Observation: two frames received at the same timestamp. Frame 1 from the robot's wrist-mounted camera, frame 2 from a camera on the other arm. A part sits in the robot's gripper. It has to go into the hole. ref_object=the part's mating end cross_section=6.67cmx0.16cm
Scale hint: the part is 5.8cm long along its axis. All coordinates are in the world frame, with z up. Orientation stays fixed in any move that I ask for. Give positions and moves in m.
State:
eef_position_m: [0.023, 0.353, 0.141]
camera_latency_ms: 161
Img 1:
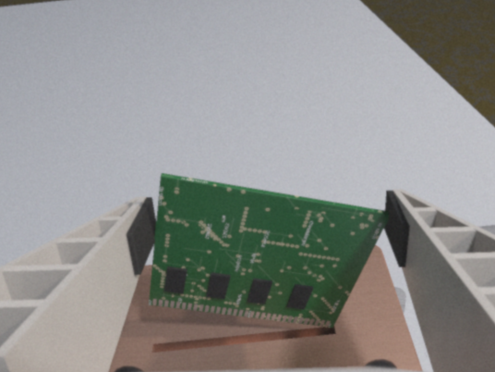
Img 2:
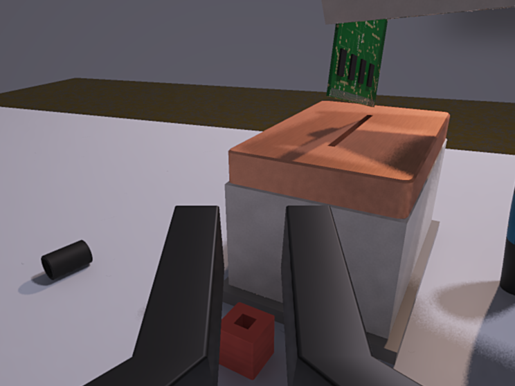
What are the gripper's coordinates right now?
[0.023, 0.353, 0.141]
